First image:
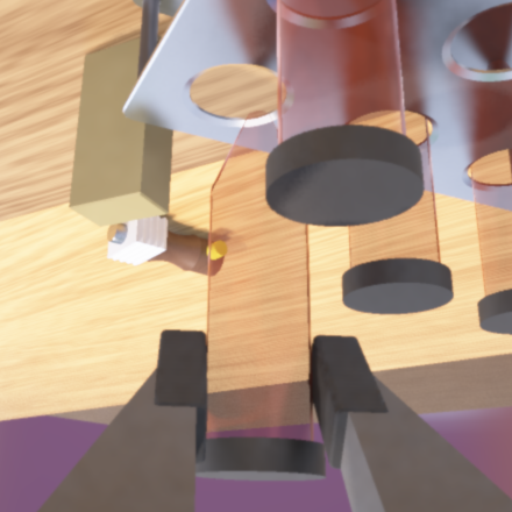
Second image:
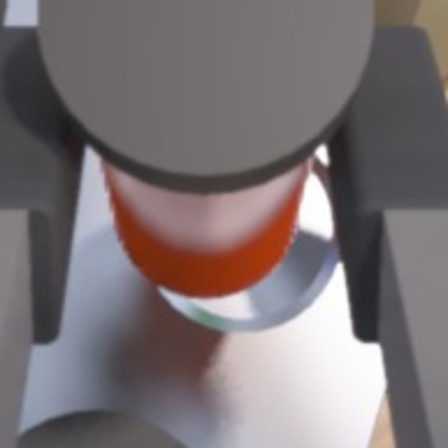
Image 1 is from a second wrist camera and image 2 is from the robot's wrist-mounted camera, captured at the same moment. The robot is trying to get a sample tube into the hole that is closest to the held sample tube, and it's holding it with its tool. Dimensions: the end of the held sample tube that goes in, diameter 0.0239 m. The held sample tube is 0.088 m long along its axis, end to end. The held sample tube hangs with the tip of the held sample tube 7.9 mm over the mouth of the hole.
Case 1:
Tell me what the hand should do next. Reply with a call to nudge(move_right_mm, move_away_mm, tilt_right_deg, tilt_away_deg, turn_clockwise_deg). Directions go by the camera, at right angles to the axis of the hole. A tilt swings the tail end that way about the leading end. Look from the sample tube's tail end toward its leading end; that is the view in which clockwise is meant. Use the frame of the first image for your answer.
nudge(-5.6, 3.3, 0, 0, 0)

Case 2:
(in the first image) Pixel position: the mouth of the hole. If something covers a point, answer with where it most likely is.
(237, 97)

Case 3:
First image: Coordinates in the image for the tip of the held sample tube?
(259, 116)

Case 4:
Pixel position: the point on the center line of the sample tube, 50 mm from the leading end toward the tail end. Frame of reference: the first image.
(258, 304)

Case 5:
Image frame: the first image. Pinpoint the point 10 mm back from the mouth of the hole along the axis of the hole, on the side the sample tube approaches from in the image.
(237, 130)

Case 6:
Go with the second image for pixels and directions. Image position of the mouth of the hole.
(242, 222)

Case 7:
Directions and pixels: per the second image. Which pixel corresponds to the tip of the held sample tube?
(205, 237)

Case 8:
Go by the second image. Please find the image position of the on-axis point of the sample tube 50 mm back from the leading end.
(205, 132)

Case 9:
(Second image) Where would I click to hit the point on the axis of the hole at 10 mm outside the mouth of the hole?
(243, 205)

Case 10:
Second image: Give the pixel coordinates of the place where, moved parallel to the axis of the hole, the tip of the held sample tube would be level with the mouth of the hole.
(205, 249)

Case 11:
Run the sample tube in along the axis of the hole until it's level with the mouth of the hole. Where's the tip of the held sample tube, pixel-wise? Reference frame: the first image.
(259, 90)
